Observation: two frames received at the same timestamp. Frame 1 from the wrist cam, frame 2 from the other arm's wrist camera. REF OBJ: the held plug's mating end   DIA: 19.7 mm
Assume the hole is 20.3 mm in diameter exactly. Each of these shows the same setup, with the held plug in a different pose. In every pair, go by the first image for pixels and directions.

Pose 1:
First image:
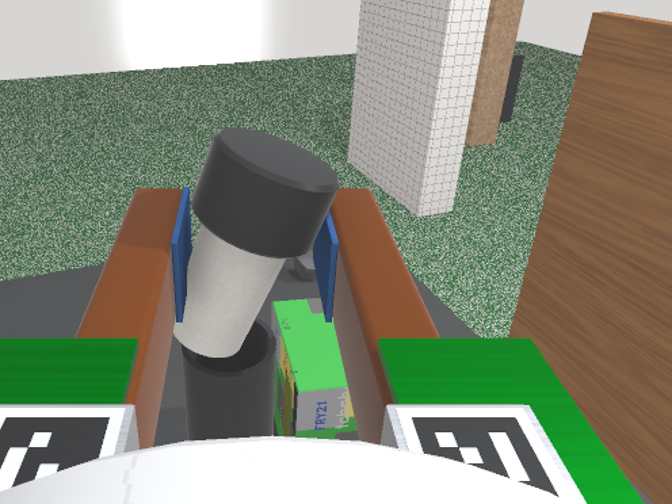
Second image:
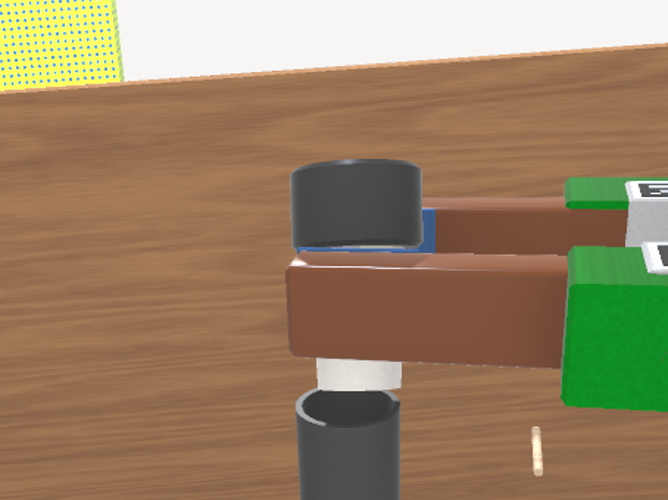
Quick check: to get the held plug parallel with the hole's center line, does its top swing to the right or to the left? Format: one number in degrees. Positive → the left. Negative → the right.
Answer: 21

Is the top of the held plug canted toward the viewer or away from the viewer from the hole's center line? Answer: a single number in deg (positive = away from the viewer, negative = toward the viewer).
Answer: 2

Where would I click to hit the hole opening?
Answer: (228, 341)

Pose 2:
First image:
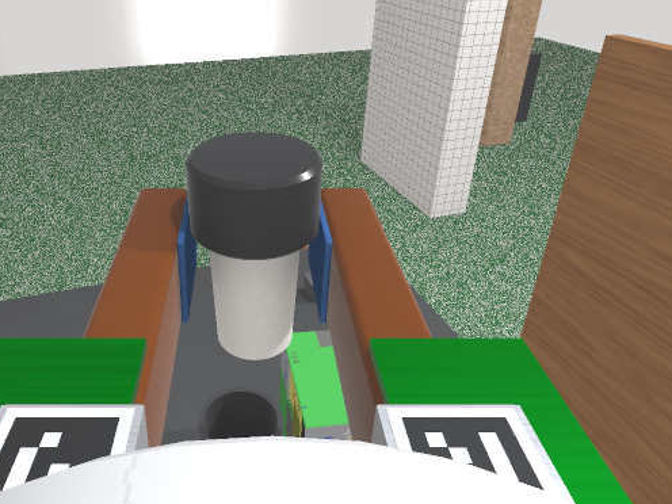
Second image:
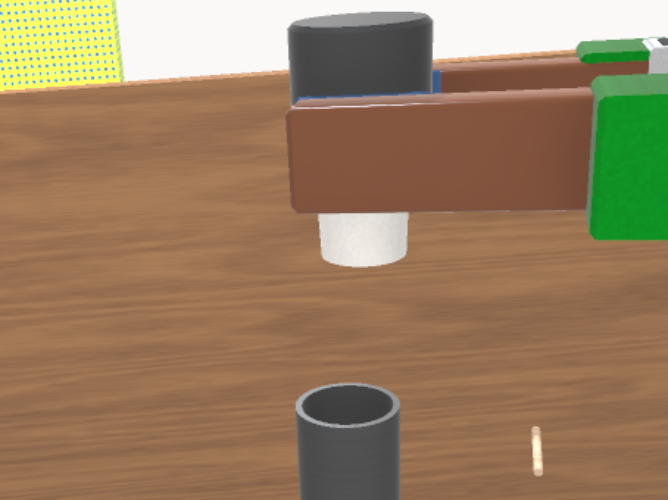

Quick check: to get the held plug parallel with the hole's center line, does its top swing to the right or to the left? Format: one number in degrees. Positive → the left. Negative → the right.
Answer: -1

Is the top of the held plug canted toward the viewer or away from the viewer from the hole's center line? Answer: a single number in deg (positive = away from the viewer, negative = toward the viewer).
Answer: 0

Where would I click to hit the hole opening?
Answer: (240, 420)

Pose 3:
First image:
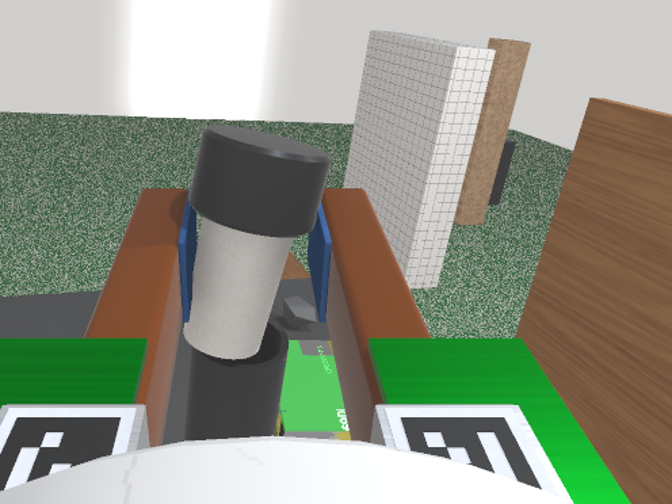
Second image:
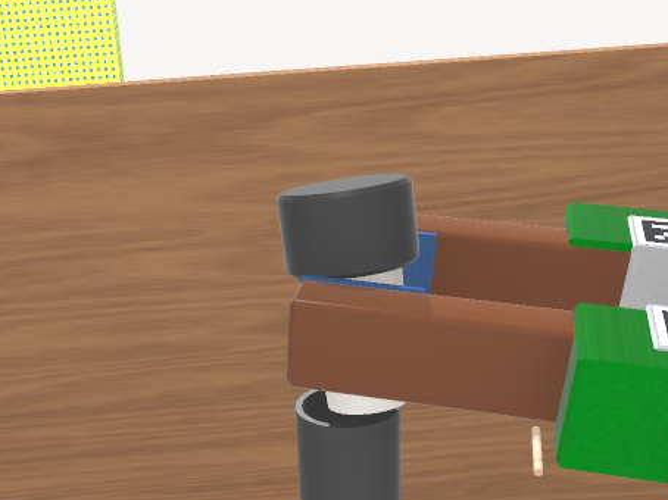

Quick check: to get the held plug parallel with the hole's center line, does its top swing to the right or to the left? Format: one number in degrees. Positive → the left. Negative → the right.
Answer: 6

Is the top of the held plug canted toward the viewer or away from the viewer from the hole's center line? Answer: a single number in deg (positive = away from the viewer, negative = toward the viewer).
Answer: 7

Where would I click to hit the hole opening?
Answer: (240, 337)

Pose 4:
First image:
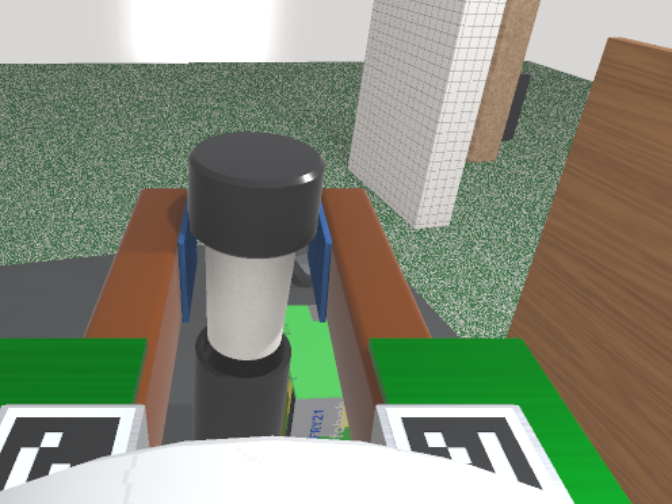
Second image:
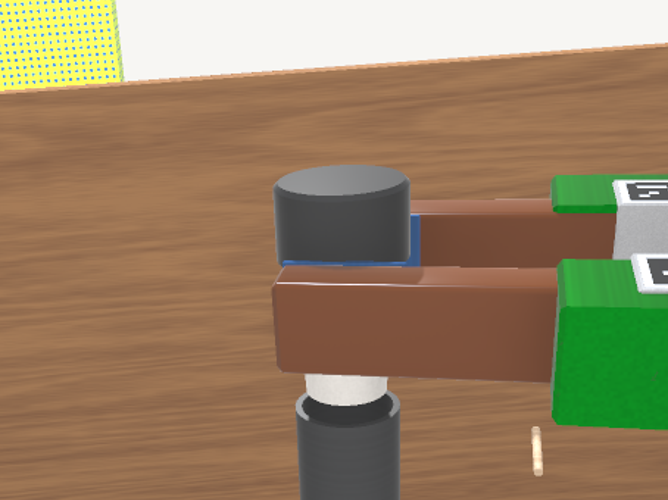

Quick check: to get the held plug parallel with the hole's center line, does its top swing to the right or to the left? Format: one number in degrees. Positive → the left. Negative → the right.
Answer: 0

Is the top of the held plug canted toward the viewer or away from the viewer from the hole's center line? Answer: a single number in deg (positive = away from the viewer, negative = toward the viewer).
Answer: 0

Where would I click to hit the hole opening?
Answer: (243, 346)
